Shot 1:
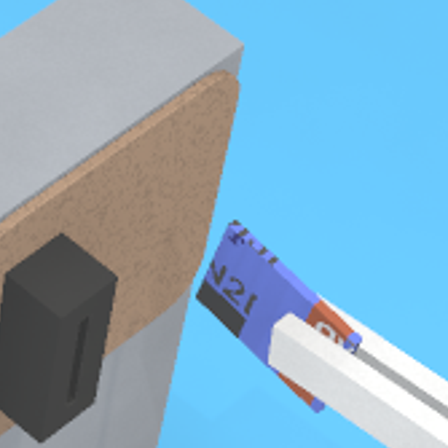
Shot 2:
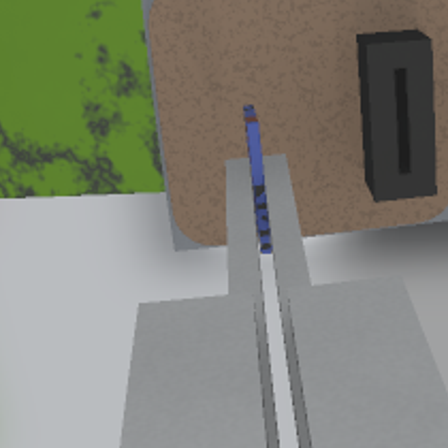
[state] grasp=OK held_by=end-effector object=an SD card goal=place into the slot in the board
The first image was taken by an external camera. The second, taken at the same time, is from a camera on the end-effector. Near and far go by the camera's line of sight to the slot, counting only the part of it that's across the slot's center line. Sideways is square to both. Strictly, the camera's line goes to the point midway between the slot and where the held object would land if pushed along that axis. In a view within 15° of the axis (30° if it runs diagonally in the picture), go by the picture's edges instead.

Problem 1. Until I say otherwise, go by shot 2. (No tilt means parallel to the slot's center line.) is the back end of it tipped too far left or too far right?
right

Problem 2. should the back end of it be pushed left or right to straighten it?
left

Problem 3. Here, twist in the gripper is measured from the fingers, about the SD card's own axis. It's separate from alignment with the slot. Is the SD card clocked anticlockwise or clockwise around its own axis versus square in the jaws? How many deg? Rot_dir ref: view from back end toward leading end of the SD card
Anticlockwise, 0.1 deg

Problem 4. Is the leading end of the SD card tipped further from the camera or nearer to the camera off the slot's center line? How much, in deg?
Further, 7.8 deg
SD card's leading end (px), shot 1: (214, 258)
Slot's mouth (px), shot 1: (78, 362)
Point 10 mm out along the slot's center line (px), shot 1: (119, 395)
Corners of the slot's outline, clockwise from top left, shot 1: (81, 322), (90, 315), (75, 400), (66, 407)
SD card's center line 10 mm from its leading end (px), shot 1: (253, 295)
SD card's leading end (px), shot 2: (253, 159)
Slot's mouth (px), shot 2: (403, 122)
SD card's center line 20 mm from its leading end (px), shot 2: (257, 177)
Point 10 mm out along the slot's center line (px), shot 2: (413, 135)
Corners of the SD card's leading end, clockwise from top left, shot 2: (243, 105), (252, 104), (264, 212), (254, 213)
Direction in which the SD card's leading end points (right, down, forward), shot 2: [-0.15, -0.15, 0.98]
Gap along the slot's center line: 1.9 mm
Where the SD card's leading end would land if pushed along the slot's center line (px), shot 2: (253, 157)
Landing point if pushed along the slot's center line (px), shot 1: (207, 252)
